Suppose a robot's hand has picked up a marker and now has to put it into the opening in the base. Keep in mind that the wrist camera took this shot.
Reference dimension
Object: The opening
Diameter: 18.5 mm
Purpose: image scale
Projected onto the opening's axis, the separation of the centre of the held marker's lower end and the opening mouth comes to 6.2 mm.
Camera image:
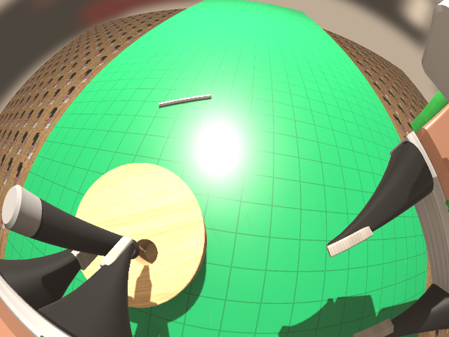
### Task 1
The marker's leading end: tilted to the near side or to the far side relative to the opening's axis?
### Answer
Near side

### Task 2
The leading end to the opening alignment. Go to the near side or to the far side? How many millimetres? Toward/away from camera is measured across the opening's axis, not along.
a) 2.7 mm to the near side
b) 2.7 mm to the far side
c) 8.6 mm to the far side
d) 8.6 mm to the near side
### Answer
b

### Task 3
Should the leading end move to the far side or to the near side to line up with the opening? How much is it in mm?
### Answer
2.7 mm to the far side
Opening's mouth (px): [145, 252]
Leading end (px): [145, 252]
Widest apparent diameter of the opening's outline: 27 px
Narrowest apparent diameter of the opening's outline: 24 px
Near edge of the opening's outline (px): [157, 253]
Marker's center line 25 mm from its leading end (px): [126, 248]
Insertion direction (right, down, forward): [-0.04, 0.48, 0.87]
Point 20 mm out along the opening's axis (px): [132, 250]
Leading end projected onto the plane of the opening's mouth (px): [148, 252]
